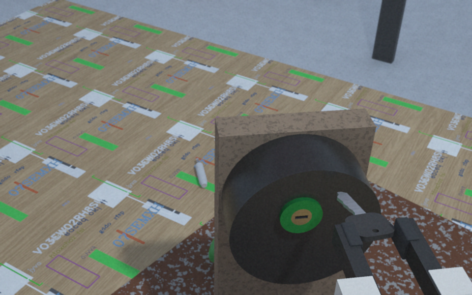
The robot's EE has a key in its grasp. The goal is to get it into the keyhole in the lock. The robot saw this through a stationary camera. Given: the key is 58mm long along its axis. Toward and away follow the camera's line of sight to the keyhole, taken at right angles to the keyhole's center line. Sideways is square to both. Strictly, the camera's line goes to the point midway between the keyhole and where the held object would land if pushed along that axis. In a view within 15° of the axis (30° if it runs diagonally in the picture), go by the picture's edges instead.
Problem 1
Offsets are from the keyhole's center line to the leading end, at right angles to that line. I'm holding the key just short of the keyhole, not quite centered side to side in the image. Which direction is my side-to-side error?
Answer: Rightward.
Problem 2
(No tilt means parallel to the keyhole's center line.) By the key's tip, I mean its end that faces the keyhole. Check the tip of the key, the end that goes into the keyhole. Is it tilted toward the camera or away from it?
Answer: Away from it
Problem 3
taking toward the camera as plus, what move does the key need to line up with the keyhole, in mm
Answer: -15.1 mm
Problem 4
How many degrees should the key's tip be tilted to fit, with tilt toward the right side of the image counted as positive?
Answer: 11°
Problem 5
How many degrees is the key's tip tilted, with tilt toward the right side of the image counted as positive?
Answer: -11°
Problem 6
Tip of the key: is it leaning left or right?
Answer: Left.
